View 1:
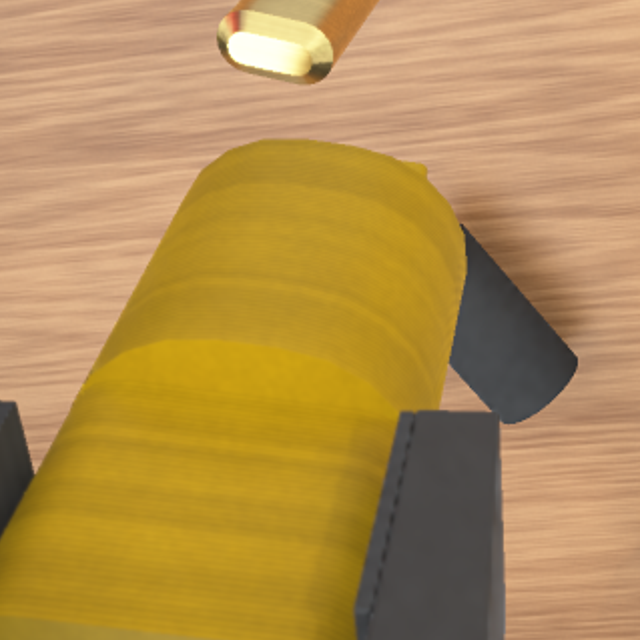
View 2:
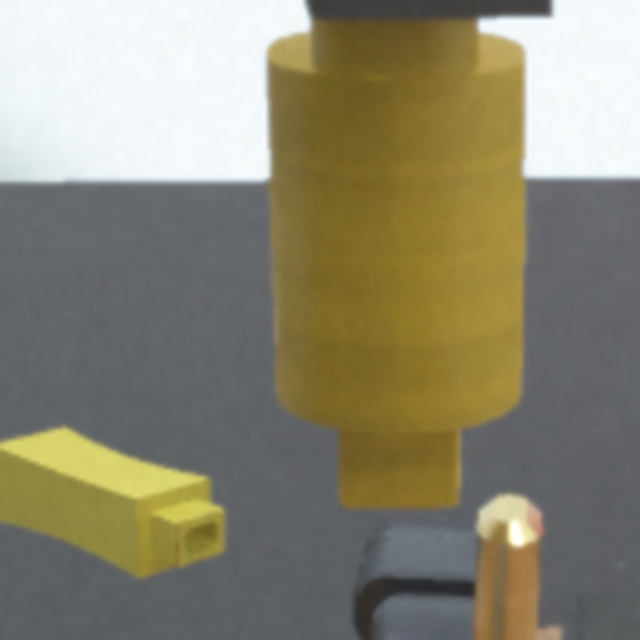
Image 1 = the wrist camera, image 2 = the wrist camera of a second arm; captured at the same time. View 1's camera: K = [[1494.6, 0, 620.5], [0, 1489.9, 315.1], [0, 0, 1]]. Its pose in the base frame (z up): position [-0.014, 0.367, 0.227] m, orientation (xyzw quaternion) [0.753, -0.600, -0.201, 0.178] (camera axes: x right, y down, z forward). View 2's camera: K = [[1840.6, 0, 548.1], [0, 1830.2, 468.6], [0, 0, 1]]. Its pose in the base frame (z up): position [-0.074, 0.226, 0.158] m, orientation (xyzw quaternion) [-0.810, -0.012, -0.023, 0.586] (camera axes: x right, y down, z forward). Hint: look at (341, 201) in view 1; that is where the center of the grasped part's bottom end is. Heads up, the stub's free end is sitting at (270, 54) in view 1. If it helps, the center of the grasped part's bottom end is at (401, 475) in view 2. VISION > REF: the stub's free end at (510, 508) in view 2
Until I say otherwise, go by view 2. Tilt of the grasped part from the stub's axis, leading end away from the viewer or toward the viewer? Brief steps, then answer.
If it were straight, the grasped part would be seen about 71° from end-on
It's seen about 67° from end-on
Its tail end leans 71 - 67 = 4° toward the viewer, so its leading end points away from the viewer
Answer: away

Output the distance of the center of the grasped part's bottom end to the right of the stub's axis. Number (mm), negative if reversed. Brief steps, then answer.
Leading end at (401, 475), stub at (510, 508)
Gap along the axis ≈ 6.2 mm
Pushed straight on, it lands at (399, 536)
Its miss has a component of 110.2 px to the left
Scale that way ≈ 10.22 px/mm
Offset = 110.2 / 10.22 = 10.8 mm
Answer: -10.8

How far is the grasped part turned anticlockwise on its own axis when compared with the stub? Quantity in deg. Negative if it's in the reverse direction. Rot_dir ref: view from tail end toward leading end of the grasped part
3

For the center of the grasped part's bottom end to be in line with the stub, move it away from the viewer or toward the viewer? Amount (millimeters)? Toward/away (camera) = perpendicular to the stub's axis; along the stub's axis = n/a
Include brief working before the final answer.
View 2: leading end at (401, 475), stub at (510, 508)
View 1: leading end at (341, 201), stub at (270, 54)
Let g be the gap along the axis, d the offset away from view 2's camera, and s the offset to the right in view 2
s ≈ -10.8 mm
In view 2 it looks 2.6 mm out along the axis: 0.94 g + 0.33 d + 0.01 s = 2.6
In view 1 it looks 13.6 mm across the axis (right is positive): -0.85 d - 0.52 s = 13.6
Solving: g = 6.2 mm, d = -9.4 mm
Answer: away, 9.4 mm

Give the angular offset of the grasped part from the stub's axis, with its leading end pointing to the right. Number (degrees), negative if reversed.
2

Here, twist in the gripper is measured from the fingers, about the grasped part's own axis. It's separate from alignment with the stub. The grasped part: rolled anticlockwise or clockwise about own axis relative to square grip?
clockwise
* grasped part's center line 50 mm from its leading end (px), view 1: (212, 562)
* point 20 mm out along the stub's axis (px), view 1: (200, 139)
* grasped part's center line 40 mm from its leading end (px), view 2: (396, 49)
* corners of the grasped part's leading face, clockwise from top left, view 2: (346, 444), (458, 444), (459, 509), (338, 509)
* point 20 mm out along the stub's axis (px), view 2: (520, 315)
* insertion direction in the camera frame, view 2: [-0.05, 0.95, 0.31]
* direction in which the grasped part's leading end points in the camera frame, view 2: [-0.02, 0.92, 0.39]
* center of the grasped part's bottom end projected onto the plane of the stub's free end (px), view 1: (357, 173)
